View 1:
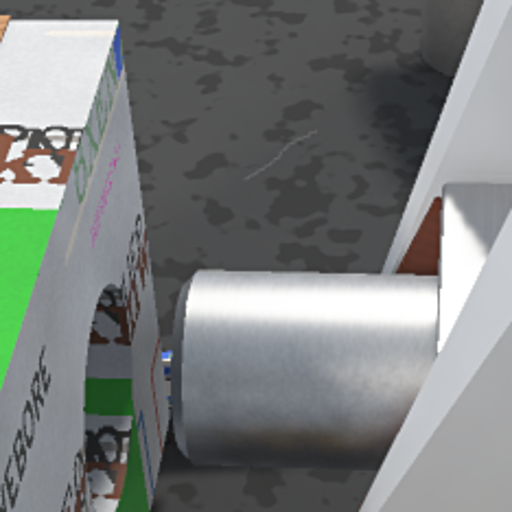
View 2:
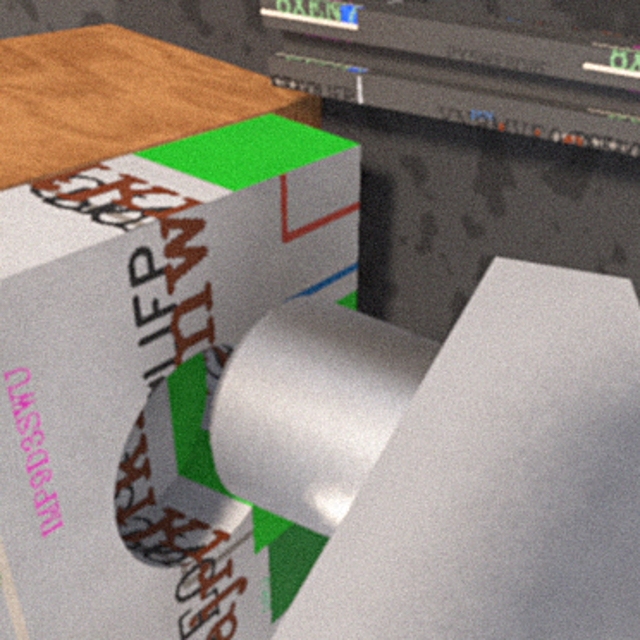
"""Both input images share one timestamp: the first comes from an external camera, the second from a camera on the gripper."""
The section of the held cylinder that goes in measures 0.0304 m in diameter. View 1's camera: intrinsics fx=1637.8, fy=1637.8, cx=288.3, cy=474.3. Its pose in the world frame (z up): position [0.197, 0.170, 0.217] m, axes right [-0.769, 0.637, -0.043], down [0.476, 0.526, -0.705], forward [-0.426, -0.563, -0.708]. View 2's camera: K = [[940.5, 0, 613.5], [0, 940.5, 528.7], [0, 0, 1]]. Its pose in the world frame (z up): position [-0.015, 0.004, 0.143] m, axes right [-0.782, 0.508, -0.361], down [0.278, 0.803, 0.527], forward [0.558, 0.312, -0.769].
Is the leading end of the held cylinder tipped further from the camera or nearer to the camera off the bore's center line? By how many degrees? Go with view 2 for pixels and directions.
0°

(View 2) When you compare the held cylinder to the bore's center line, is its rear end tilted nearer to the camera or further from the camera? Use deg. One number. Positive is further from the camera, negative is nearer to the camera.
0

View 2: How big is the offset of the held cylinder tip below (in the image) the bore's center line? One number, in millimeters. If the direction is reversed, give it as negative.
-12.1

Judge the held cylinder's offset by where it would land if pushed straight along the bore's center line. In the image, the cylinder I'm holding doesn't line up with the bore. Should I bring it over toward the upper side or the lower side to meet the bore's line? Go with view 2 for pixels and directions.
lower

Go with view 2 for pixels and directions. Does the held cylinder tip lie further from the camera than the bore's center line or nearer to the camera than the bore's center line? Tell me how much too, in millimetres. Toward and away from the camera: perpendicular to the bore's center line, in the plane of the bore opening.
nearer, 5.5 mm

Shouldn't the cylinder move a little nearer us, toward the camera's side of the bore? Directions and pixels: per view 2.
No
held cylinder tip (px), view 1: (185, 367)
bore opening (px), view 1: (109, 402)
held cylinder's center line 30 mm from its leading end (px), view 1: (375, 372)
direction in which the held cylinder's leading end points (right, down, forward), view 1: [-0.99, -0.03, 0.10]
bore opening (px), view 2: (207, 457)
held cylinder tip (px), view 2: (274, 395)
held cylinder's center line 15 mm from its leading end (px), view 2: (366, 433)
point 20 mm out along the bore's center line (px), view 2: (322, 507)
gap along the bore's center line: 9.3 mm
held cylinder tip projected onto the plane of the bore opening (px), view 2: (219, 373)
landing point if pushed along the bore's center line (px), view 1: (126, 365)

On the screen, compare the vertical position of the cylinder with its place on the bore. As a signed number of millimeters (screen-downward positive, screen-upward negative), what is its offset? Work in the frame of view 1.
-5.7 mm

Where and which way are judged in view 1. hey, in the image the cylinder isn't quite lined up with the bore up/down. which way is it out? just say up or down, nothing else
up
